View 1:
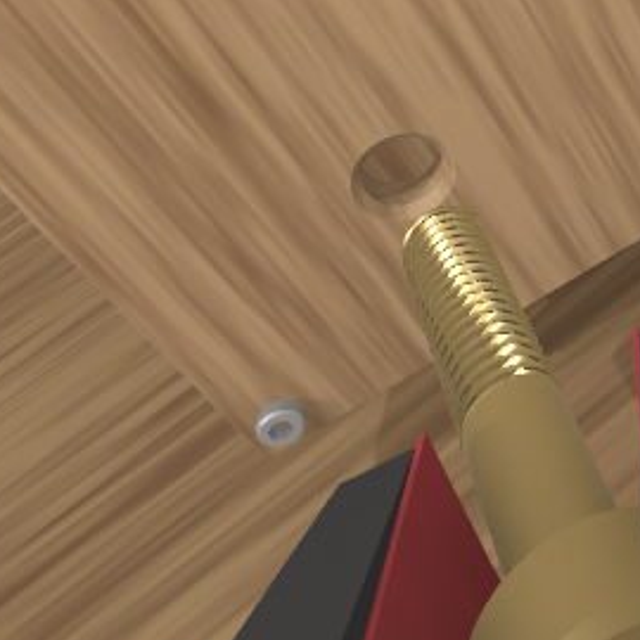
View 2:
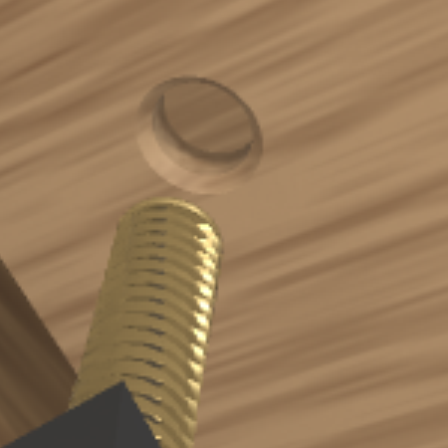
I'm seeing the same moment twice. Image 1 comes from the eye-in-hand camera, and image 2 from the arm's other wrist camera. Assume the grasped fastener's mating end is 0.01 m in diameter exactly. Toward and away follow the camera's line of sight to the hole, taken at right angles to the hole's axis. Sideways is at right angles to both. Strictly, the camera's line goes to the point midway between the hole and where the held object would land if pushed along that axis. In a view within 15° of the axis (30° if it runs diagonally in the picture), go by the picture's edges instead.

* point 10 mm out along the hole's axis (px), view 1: (412, 232)
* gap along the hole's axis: 13.0 mm
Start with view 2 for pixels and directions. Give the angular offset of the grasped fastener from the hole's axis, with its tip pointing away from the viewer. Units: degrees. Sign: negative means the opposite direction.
-2
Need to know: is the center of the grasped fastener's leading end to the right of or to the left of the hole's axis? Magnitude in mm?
right, 1.9 mm
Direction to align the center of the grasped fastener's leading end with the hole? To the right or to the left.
left
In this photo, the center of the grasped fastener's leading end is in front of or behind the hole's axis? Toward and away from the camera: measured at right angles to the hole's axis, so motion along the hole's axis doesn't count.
behind
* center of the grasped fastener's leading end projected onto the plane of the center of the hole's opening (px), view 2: (205, 164)
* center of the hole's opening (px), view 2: (197, 136)
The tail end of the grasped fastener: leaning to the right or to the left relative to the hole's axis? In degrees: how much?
right, 9°
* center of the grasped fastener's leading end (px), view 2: (170, 238)
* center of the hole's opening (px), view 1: (403, 178)
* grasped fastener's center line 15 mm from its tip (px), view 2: (143, 363)
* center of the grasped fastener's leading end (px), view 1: (442, 242)
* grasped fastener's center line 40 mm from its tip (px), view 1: (562, 542)
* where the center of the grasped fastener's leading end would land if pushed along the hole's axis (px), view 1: (428, 171)
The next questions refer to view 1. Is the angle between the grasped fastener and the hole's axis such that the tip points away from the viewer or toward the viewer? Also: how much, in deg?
away, 7°
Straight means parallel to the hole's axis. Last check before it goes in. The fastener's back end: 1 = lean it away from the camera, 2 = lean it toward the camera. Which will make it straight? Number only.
1
